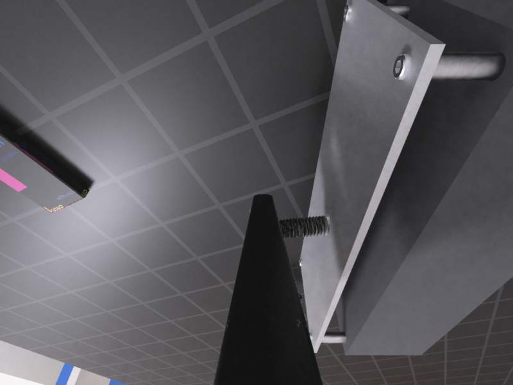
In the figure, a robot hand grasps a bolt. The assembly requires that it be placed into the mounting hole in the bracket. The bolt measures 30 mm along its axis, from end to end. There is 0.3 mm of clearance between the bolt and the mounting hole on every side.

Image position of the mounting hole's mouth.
[327, 222]
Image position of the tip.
[325, 225]
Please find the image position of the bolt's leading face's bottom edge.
[326, 235]
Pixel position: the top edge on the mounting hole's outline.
[326, 211]
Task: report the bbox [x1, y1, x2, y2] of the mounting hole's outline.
[324, 211, 329, 233]
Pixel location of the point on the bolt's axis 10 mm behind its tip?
[300, 227]
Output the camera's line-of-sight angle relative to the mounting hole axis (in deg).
76.2
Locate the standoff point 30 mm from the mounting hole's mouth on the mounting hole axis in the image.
[251, 222]
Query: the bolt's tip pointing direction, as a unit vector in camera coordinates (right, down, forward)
[1.00, -0.08, 0.02]
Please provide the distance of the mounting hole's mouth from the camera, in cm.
11.6 cm
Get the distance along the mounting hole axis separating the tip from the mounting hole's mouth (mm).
0
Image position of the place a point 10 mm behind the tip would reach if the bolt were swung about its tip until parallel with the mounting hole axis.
[300, 225]
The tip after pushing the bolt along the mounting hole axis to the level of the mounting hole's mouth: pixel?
[326, 225]
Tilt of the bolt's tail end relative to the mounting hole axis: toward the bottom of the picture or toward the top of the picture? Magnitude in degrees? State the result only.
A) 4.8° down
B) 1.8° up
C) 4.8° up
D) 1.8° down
A
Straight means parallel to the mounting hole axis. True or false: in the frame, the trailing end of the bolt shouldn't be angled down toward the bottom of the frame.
True
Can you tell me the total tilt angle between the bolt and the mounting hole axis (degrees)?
4.8
